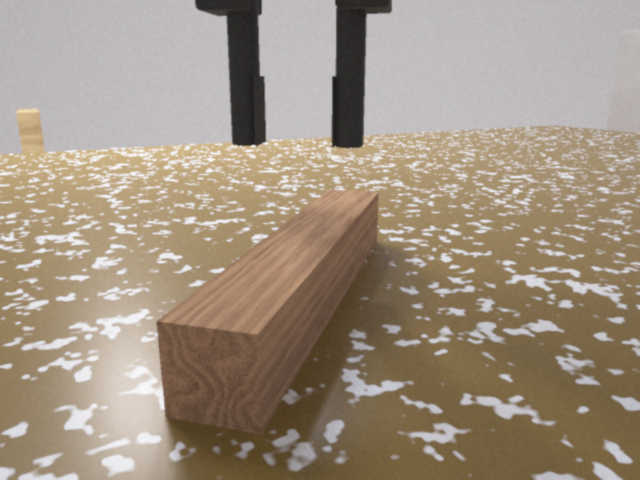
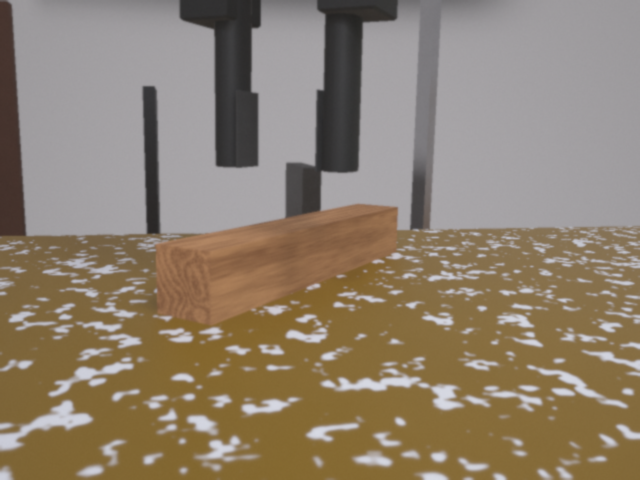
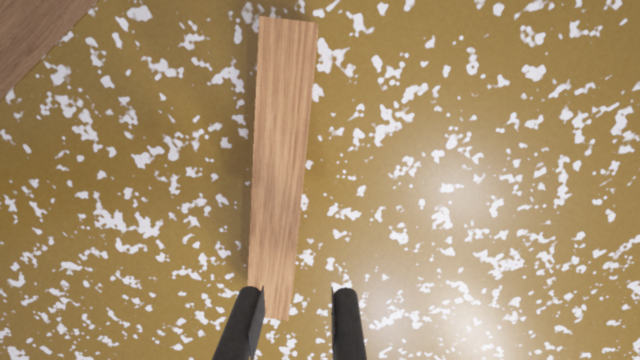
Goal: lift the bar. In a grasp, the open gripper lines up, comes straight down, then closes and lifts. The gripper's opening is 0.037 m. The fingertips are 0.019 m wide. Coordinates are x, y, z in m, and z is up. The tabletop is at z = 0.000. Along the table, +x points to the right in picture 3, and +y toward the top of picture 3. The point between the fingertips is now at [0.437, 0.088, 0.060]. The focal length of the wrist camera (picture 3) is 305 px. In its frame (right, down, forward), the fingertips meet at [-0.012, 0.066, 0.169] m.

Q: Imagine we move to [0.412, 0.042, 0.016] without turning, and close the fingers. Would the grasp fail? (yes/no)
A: no

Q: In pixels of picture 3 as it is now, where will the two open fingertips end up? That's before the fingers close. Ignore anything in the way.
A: [245, 309] and [294, 310]

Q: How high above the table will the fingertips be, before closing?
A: 0.016 m

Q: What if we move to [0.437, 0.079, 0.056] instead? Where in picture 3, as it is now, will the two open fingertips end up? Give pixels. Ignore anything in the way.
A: [267, 306] and [331, 307]

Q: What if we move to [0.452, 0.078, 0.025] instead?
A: [296, 276] and [351, 277]

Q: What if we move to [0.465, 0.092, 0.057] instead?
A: [314, 289] and [380, 289]

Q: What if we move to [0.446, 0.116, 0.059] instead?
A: [277, 254] and [347, 255]

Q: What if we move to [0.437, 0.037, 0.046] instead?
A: [273, 349] and [330, 350]

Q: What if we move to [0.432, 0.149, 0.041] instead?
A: [255, 184] and [322, 184]
